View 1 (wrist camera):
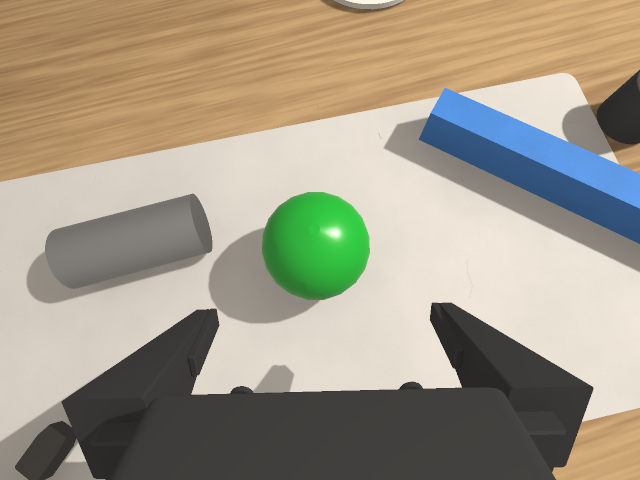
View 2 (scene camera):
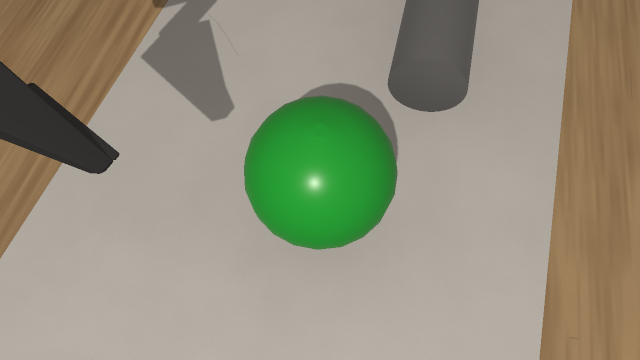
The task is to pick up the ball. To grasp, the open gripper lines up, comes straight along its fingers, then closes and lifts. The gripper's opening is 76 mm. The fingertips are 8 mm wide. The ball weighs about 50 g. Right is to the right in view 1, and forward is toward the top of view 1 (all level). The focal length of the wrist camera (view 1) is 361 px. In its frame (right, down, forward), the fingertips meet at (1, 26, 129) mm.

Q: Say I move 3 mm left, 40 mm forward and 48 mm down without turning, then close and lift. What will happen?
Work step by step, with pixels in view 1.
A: Open fingertips: (246, 245) and (392, 241)
Their height above the table: 23 mm
Way in: clear.
The fingers overlap it by 32 mm from their tips.
Width at the pads: 53 mm
Once gripped, the pads press on it head-on.
Weight: about 50 g
Center of mass: (315, 245)
The pads can hold that.
Answer: It's held firmly, and lifts cleanly.
